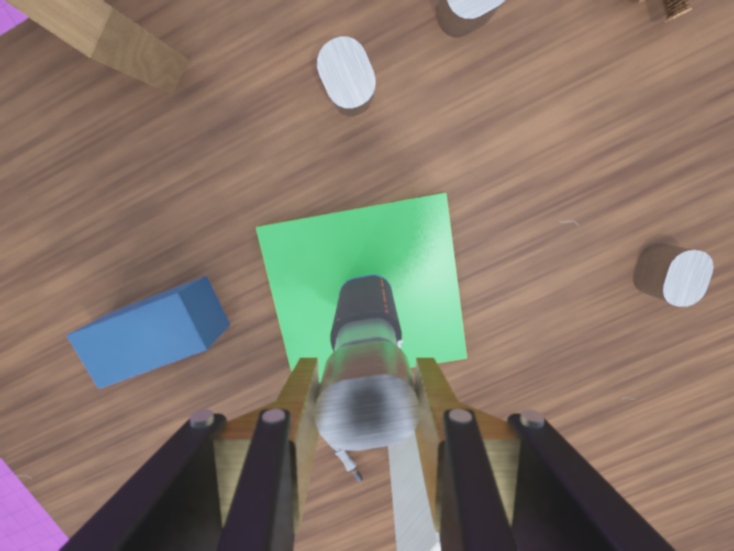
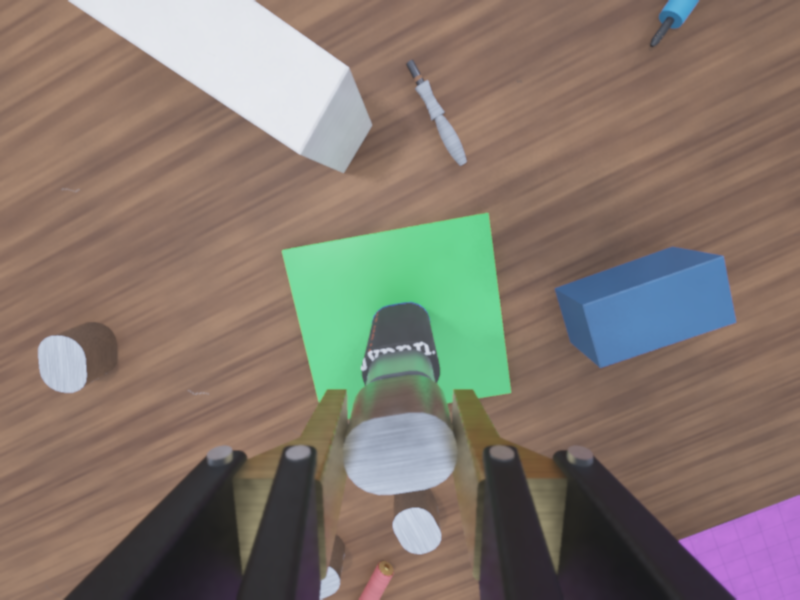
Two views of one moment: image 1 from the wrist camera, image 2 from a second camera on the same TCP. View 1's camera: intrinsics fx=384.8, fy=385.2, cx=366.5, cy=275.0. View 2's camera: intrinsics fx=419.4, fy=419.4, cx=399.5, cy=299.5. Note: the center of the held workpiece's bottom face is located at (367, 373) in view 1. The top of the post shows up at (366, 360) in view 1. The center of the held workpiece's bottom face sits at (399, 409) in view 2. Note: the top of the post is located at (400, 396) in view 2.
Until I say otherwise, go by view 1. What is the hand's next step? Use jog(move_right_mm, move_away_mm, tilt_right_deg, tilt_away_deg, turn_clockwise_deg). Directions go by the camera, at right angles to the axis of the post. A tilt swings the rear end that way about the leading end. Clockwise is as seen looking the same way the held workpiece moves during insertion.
jog(-0.2, 0.1, 0, 0, 0)
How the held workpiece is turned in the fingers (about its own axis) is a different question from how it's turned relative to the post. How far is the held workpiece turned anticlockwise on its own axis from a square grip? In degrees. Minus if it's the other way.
10
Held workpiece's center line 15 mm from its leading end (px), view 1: (367, 397)
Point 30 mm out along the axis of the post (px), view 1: (366, 409)
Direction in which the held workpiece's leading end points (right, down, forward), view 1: [0.00, -0.24, 0.97]
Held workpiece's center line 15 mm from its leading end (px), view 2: (399, 437)
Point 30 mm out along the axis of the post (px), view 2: (400, 449)
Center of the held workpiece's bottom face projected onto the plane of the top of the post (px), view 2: (400, 396)
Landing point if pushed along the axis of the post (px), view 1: (366, 360)
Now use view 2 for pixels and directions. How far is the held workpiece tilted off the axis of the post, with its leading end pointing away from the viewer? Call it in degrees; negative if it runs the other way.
0
